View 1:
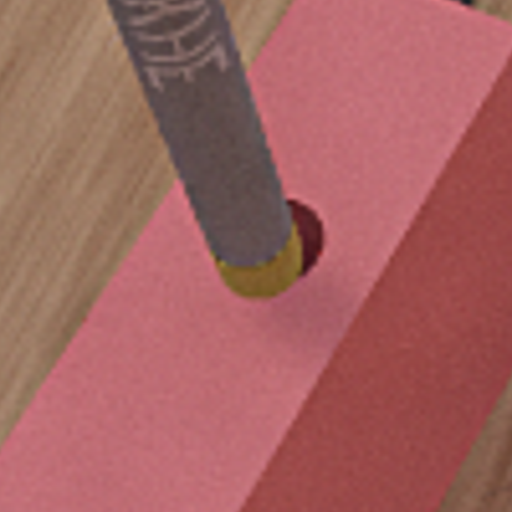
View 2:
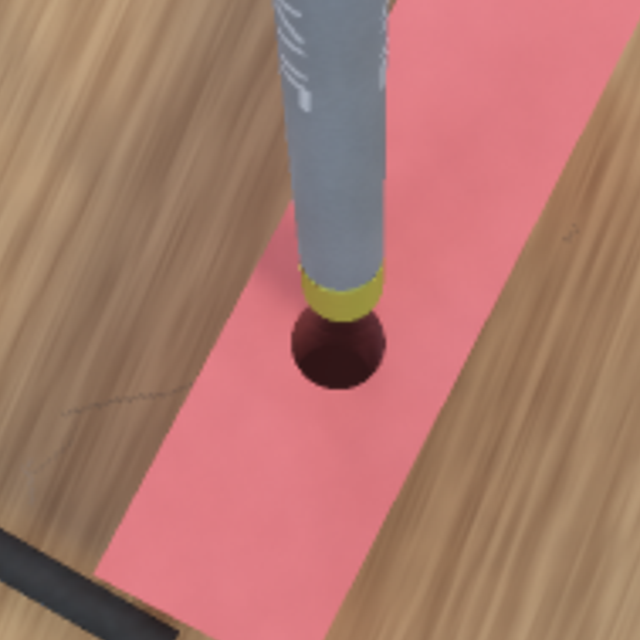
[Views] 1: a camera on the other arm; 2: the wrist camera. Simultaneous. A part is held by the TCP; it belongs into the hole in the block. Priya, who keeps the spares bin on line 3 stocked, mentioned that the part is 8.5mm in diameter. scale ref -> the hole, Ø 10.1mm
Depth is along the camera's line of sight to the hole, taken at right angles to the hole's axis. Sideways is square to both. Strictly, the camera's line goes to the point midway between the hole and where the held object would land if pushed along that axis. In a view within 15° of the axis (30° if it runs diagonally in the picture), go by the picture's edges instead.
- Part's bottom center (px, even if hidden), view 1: [261, 262]
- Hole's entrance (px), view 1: [275, 241]
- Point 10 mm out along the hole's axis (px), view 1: [261, 192]
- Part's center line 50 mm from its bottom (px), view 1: [189, 66]
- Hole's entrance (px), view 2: [338, 342]
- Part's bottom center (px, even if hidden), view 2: [342, 285]
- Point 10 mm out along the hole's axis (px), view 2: [339, 330]
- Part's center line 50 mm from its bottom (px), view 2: [334, 92]
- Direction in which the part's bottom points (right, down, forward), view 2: [0.03, 0.32, 0.95]
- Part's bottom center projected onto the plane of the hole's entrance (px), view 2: [341, 293]
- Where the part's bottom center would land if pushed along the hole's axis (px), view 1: [269, 287]
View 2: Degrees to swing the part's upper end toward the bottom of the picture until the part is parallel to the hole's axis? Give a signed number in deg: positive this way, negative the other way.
10
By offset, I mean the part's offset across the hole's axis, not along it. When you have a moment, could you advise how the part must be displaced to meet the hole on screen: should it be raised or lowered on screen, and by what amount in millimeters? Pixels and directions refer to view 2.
Lowered, 5.3 mm
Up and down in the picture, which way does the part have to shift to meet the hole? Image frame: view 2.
Down
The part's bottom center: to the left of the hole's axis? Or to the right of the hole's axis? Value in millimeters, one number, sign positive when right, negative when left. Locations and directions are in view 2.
0.4
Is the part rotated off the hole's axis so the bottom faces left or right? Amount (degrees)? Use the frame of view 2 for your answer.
Right, 2 deg
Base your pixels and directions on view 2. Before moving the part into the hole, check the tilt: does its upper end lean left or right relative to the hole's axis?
Left
